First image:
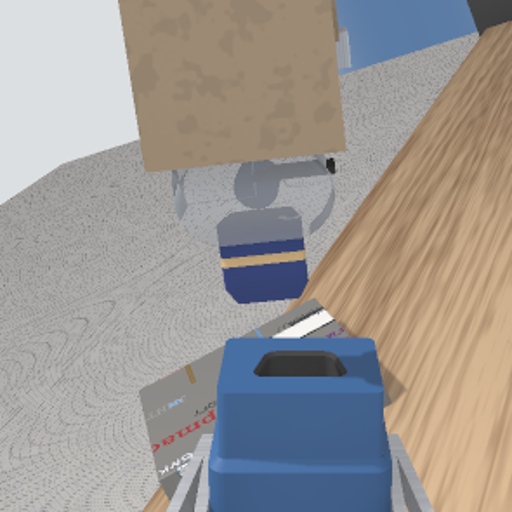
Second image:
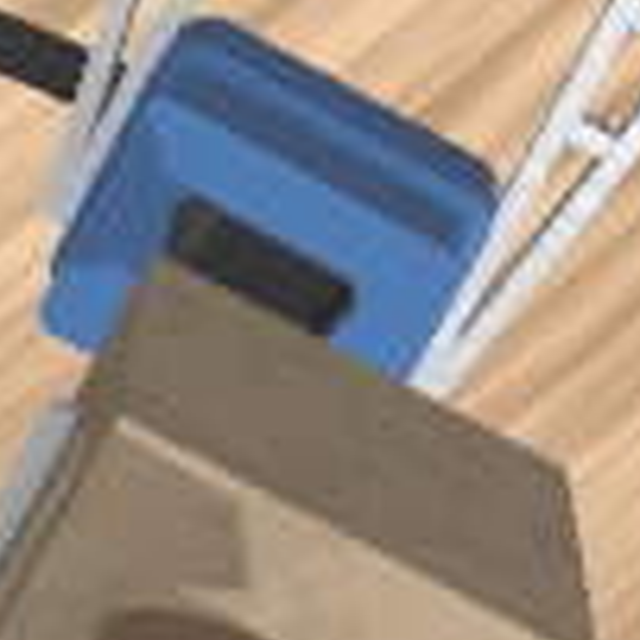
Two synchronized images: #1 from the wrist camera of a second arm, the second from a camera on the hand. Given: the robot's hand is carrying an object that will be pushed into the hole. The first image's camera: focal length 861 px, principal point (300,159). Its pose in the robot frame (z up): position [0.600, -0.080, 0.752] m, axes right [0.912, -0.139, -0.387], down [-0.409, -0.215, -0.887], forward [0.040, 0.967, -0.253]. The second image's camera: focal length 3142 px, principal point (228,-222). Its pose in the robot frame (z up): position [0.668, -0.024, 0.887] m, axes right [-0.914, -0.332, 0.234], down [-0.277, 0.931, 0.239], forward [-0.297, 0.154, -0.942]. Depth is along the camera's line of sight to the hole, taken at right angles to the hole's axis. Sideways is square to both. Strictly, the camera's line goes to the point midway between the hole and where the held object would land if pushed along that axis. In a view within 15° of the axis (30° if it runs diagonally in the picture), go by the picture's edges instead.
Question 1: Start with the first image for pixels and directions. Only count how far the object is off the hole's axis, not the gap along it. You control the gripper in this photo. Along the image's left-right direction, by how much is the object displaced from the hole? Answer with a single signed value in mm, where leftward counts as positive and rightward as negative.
+5 mm

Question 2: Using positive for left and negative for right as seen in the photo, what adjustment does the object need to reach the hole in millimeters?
-5 mm
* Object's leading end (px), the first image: (269,294)

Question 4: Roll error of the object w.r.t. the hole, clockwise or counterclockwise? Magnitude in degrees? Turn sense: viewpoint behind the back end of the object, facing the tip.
Clockwise, 1°

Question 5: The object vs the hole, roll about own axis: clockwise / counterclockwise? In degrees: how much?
Clockwise, 1°
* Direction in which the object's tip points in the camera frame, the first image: [0.11, 0.97, 0.22]
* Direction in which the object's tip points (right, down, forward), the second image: [0.04, -0.17, 0.99]
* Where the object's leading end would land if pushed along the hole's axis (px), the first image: (270,364)
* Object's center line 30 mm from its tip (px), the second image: (273,557)
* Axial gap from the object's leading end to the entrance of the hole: 11 mm
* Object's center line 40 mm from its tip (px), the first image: (235,29)

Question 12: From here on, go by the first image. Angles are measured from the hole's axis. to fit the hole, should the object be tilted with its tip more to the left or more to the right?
left

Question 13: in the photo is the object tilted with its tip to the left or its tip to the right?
right
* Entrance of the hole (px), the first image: (300,363)
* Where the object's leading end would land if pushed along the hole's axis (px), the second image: (306,321)
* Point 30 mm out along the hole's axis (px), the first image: (300,174)
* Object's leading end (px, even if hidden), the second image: (285,370)
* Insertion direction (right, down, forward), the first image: [0.00, 0.98, 0.22]
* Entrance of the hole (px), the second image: (246,292)
